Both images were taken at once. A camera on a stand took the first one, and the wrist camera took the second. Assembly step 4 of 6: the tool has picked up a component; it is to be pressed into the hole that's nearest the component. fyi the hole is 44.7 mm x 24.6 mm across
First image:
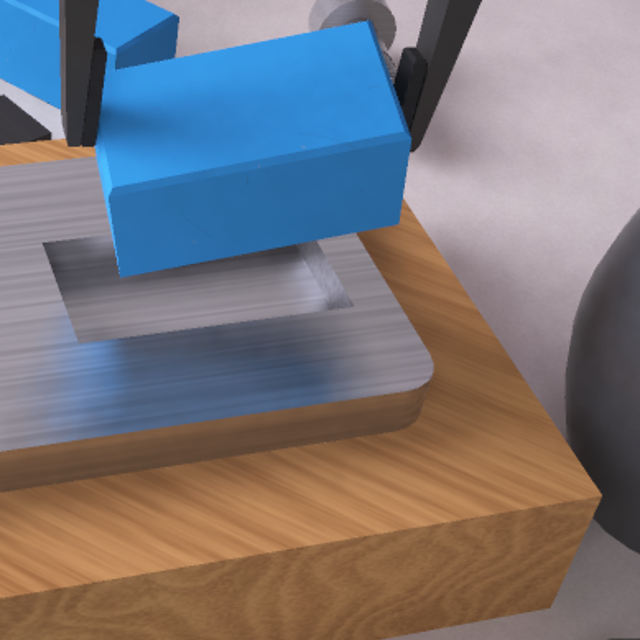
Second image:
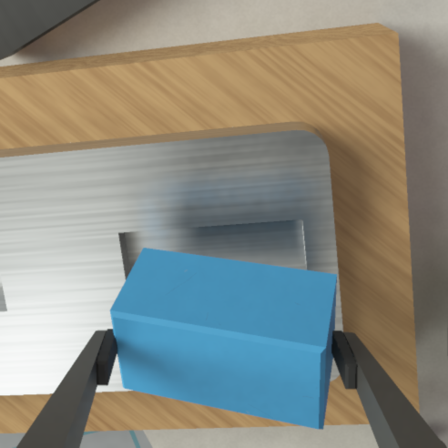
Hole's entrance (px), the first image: x=195, y=274
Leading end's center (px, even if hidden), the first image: x=244, y=195
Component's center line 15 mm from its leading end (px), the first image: x=243, y=133
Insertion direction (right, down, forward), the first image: [-0.05, 0.71, 0.70]
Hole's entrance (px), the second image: x=214, y=273
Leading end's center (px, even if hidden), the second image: x=238, y=296
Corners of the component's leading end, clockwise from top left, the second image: x=148, y=248, x=333, y=274, x=330, y=346, x=157, y=316
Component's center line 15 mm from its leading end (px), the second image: x=222, y=346
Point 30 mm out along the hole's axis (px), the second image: x=205, y=339
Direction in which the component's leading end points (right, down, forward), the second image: [0.31, -0.47, 0.83]
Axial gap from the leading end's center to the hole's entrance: 14.1 mm
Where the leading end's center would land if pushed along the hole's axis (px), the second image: x=240, y=269
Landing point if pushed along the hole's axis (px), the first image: x=232, y=266

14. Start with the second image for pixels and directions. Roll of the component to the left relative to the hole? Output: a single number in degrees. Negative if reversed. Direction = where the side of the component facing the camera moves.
-6

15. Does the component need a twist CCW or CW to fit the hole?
It needs a 6° twist CCW.

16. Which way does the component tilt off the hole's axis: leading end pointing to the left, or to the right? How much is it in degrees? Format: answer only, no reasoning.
10° right

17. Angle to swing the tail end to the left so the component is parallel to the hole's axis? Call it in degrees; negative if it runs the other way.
-10

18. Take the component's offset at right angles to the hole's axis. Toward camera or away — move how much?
1.9 mm away from the camera.

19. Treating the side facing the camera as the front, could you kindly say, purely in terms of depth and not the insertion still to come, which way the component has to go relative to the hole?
Toward the back

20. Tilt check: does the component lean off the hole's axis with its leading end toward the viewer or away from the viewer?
Toward

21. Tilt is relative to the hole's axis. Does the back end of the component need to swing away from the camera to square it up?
No

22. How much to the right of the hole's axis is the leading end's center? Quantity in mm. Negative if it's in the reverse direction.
6.2

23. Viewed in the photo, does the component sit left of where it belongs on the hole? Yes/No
No

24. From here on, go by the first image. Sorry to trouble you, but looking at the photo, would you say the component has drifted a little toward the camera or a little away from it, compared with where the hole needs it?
away
